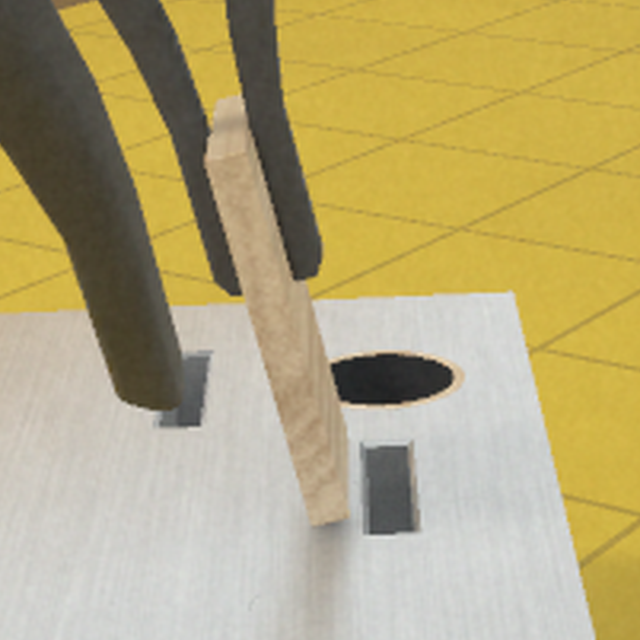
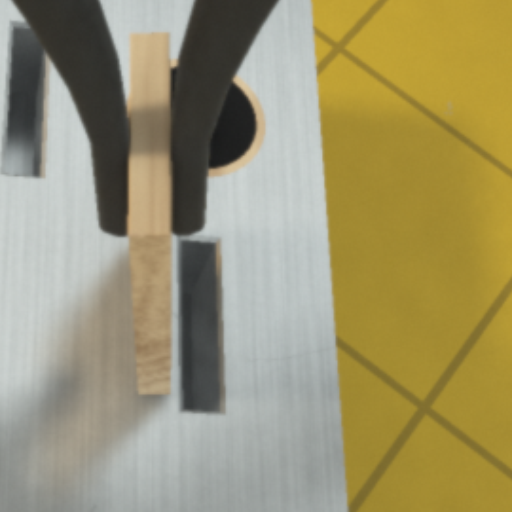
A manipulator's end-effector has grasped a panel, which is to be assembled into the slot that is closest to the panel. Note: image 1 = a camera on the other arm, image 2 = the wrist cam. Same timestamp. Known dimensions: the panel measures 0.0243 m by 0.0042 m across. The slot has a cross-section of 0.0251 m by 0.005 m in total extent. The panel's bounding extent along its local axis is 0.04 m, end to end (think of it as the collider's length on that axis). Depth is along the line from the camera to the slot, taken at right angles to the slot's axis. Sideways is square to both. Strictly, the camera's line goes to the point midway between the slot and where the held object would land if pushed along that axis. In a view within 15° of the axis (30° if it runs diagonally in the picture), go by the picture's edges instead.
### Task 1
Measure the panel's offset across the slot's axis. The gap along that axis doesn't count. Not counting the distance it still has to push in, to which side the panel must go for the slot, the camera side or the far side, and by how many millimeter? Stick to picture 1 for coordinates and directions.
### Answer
To the camera side, 1 mm.

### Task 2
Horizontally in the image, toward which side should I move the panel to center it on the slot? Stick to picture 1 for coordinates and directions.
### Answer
The right.

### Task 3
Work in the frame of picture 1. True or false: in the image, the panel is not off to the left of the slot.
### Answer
False

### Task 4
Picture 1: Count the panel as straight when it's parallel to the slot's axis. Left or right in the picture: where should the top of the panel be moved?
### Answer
Right
